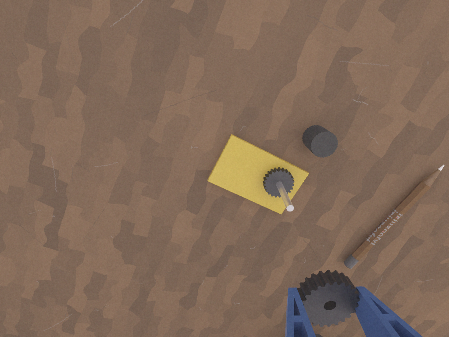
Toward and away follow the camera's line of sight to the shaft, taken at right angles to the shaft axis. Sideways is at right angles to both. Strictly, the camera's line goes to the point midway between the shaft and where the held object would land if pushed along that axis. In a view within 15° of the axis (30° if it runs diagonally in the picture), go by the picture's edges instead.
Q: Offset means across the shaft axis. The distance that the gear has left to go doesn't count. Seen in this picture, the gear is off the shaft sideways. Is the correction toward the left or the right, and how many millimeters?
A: Toward the right, 2 mm
